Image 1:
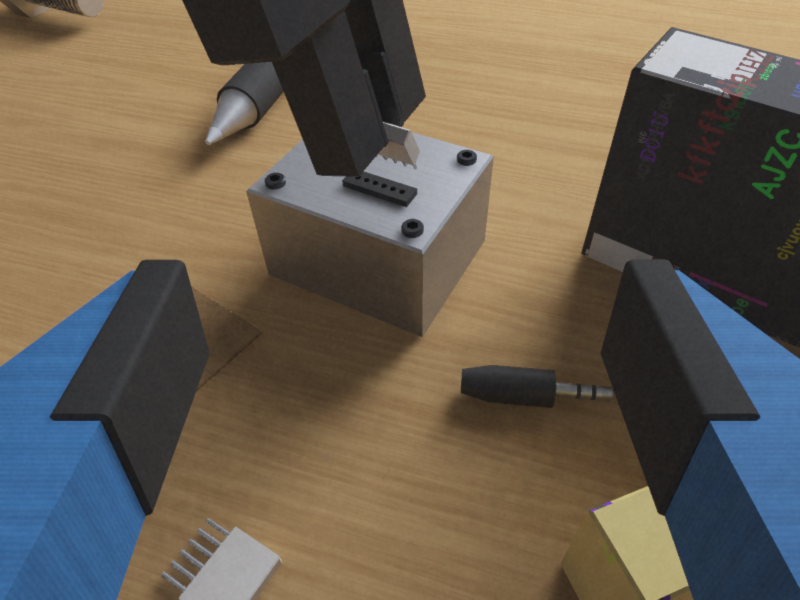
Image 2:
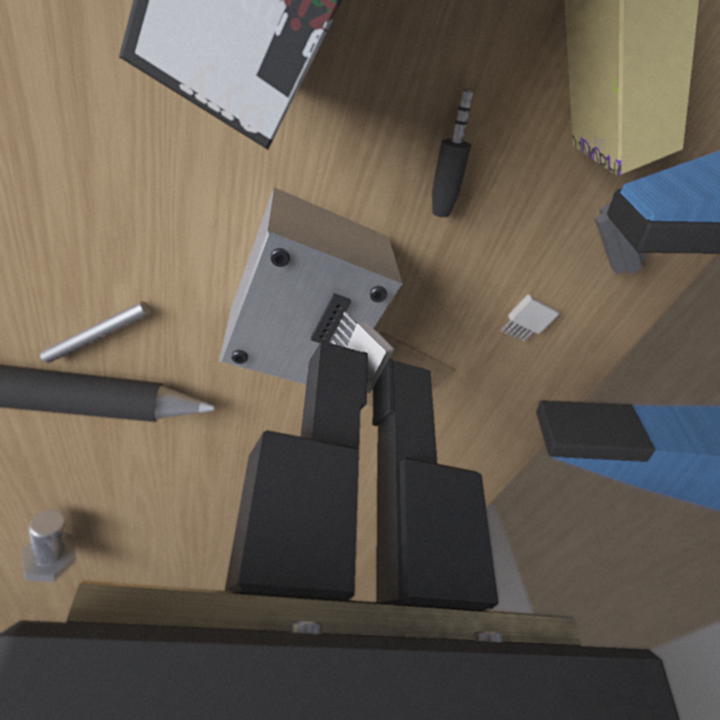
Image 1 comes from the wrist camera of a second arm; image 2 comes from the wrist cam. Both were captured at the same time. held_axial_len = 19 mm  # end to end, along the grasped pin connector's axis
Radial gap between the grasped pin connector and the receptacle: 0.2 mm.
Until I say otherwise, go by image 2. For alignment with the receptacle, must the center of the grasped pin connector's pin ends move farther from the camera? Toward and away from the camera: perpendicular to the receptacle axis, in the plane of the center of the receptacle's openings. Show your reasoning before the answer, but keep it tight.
Image 2: leading end at [337, 331], receptacle at [330, 322]
Image 1: leading end at [390, 159], receptacle at [379, 184]
Let g be the gap along the axis, d the offset away from image 2's camera, and s the offset to the right in image 2
s ≈ 1.9 mm
In image 2 it looks 2.7 mm out along the axis: 0.61 g + 0.79 d - 0.01 s = 2.7
In image 1 it looks 3.1 mm across the axis (right is positive): -1.0 d - 0.08 s = 3.1
Solving: g = 8.7 mm, d = -3.3 mm
Final answer: Yes
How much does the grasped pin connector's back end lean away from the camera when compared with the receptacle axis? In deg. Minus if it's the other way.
11
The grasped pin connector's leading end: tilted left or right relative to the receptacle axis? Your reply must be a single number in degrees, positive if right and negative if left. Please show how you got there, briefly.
Leading end at [337, 331]
10 mm back along its center line: [358, 352]
If it were straight, that would be at [339, 353]
The difference has a component of 19.3 px right
At about 3.62 px/mm, that's 19.3 / 3.62 = 5.3 mm
Its back end leans asin(5.3 / 10) = 32° that way, so its leading end points left
Final answer: -32
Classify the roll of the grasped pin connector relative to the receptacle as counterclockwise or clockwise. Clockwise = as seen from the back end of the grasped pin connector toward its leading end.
Counterclockwise
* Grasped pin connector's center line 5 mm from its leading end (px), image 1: [386, 151]
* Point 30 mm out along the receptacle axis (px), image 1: [372, 71]
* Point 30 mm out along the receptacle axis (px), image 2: [334, 392]
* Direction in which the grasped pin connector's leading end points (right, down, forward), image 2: [-0.61, -0.64, 0.47]
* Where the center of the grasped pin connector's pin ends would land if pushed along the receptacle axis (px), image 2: [335, 313]
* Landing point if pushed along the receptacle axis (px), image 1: [392, 189]
